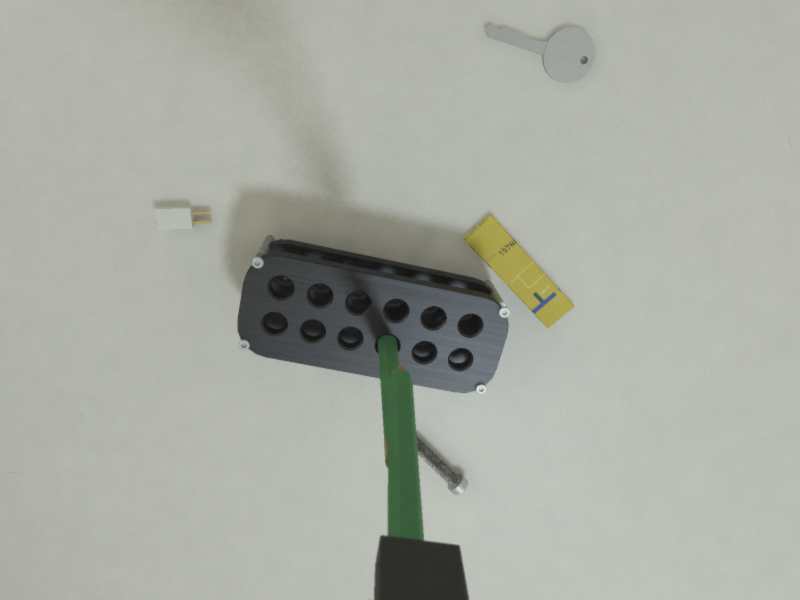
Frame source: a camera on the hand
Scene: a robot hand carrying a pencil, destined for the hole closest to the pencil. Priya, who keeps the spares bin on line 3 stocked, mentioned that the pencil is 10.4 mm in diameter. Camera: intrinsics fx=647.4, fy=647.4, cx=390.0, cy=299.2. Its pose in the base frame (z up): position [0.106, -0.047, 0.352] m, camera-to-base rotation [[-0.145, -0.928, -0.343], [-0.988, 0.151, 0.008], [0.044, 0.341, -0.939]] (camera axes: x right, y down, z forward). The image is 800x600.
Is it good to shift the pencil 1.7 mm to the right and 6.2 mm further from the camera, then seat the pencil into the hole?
No. That move goes the wrong way. Swing the pencil's tail end 2° to the right, pivoting on its leading end. Shift the pencil 1.7 mm to the right and 6.2 mm nearer to the camera. Then guide it straight in.

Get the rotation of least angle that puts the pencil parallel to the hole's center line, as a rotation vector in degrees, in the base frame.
[2, -2, 0]

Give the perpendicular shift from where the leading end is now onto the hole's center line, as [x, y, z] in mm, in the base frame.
[6.2, -1.8, 0.0]

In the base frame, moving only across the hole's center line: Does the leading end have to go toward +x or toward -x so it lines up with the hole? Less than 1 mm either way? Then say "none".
+x

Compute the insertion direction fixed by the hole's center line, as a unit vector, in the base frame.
[0.00, 0.00, -1.00]

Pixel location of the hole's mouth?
(396, 311)

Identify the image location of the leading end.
(400, 364)

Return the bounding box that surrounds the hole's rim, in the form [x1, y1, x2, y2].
[384, 300, 407, 321]

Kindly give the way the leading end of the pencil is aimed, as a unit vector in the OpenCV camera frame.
[0.00, -0.32, 0.95]

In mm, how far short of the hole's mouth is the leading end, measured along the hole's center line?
49.3 mm

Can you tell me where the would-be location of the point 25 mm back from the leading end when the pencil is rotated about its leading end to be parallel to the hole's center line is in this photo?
(403, 391)

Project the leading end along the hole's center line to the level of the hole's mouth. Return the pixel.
(394, 322)
